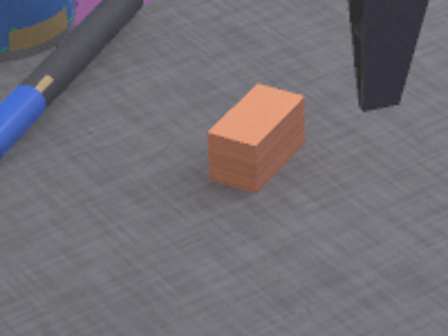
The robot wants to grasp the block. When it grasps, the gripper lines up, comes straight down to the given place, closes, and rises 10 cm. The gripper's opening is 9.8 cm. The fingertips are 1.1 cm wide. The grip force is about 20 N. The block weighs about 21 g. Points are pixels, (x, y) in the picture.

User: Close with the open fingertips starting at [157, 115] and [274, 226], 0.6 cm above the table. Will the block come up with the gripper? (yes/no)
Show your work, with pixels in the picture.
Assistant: Way in: clear.
The fingers overlap it by 1.7 cm from their tips.
They meet a corner or a slope.
That's too steep for friction to hold.
Answer: no
